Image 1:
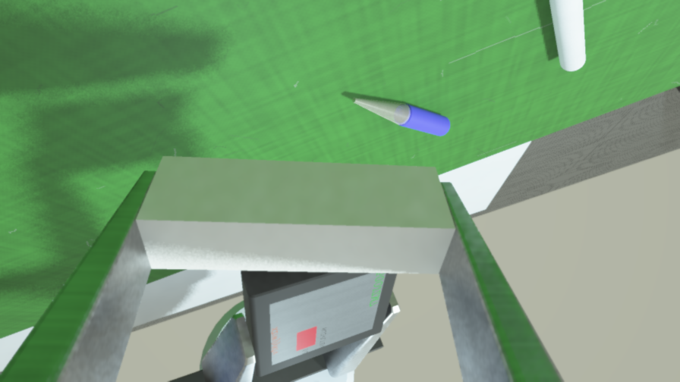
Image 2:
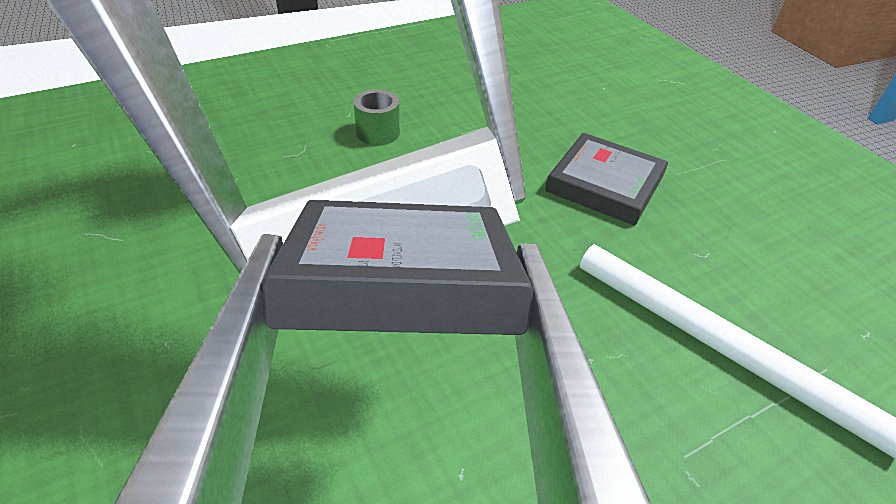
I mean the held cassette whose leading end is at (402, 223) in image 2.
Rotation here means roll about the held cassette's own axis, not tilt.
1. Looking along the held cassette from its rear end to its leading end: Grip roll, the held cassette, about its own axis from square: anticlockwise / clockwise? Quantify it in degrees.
0 degrees
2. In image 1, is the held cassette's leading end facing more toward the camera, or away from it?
Toward
